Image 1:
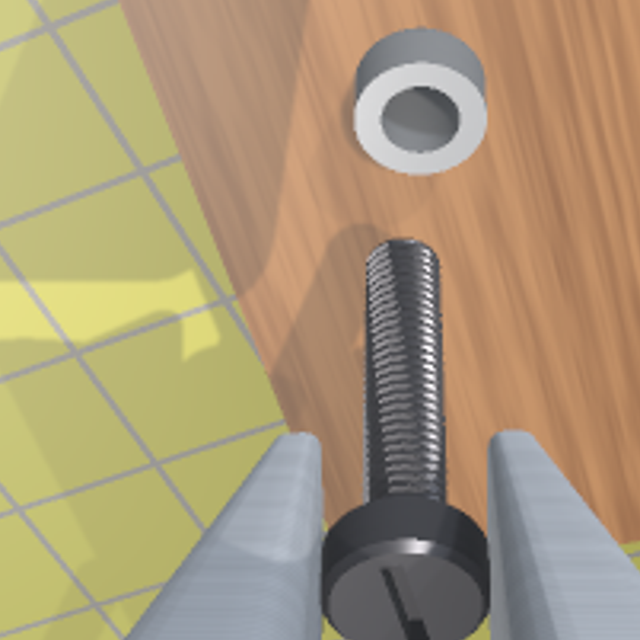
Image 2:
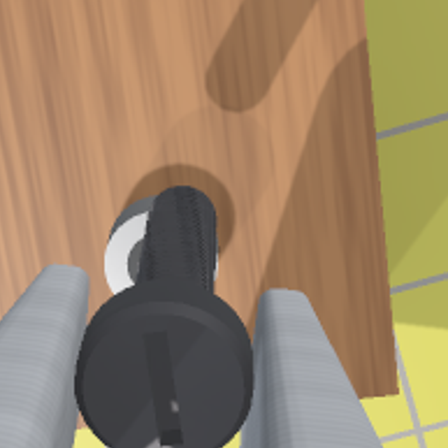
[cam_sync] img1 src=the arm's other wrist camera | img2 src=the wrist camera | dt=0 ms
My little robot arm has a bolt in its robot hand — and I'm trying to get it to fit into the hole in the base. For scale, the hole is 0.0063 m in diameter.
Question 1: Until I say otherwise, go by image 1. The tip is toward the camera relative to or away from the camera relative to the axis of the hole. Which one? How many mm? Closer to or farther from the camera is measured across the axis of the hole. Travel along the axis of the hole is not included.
Away, 8 mm
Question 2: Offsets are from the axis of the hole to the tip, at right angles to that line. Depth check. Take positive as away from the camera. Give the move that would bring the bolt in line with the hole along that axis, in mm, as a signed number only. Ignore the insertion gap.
-8
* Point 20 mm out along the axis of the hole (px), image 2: (149, 348)
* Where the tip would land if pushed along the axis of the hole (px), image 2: (185, 188)
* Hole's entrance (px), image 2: (160, 265)
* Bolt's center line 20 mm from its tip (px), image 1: (404, 442)
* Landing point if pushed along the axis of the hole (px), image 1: (402, 198)
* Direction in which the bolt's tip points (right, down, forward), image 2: [0.05, -0.37, 0.93]
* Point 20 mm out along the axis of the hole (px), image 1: (423, 281)
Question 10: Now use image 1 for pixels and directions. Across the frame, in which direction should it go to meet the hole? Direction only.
right
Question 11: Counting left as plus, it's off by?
2 mm
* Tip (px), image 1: (402, 265)
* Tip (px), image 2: (182, 217)
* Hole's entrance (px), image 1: (420, 120)
